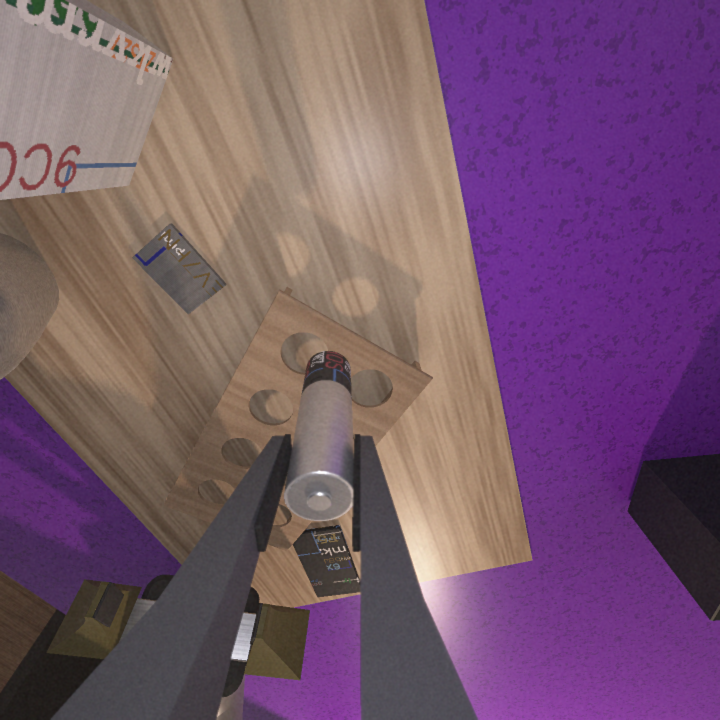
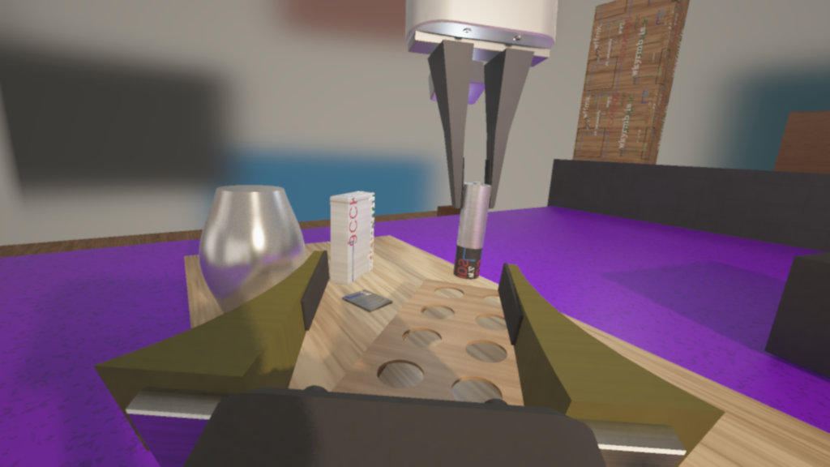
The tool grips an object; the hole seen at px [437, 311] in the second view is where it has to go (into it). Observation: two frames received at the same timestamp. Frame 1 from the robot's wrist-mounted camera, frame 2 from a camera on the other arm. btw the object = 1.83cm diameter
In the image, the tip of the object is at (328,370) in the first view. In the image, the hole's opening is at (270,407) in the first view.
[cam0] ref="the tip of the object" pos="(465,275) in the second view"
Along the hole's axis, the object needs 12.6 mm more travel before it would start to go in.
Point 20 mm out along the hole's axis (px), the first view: (261,435)
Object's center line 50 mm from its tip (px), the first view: (322,456)
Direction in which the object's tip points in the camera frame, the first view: [-0.04, -0.48, 0.87]
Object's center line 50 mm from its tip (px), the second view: (475,206)
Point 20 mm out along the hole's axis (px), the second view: (439,281)
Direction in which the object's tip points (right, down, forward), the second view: [-0.09, 0.97, 0.23]
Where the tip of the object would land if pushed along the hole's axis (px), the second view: (464,291)
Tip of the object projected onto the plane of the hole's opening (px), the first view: (330,355)
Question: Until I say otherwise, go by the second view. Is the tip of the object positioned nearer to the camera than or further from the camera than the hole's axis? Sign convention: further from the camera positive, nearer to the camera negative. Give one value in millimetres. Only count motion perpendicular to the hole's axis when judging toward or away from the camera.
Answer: 37.4
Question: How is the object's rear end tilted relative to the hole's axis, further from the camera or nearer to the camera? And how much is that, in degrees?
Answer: 0°
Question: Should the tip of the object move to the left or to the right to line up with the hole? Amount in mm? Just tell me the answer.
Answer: Left, 16.8 mm
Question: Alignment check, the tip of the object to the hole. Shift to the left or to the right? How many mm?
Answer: Left, 16.8 mm
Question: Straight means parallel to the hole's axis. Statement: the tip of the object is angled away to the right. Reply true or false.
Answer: false
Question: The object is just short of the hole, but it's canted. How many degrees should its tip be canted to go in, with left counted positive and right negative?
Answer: -2°
